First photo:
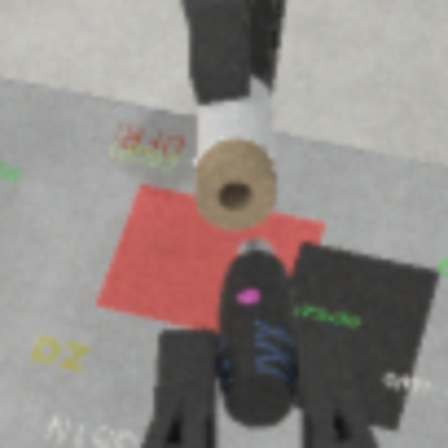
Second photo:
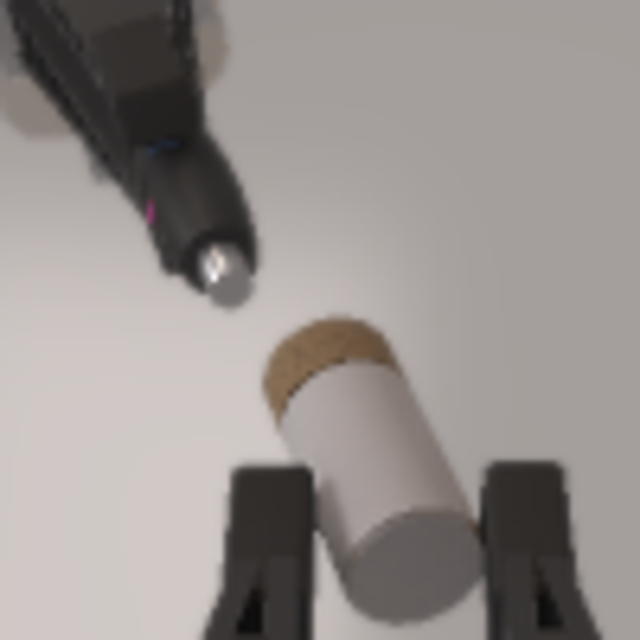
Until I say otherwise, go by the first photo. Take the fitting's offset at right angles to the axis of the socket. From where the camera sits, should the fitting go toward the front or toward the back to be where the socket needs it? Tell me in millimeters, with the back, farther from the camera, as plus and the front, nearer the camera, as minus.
+4.9 mm
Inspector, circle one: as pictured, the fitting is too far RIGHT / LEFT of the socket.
Right
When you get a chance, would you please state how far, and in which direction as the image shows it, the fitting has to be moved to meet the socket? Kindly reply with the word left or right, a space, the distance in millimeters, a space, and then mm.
left 2.8 mm
